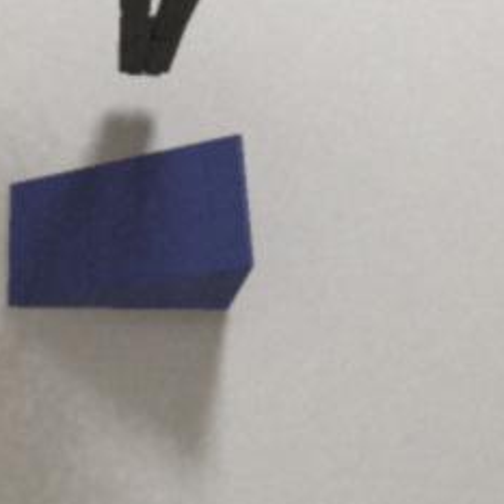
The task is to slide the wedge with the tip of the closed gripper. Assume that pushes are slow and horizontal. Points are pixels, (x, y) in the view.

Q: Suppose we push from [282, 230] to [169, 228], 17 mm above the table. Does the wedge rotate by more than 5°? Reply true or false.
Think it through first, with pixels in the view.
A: In the view, it goes mostly left.
The center of mass is at [152, 231].
The push's line passes through the center of mass.
Pushing left, through the center of mass, slides it with almost no turn.
Answer: false
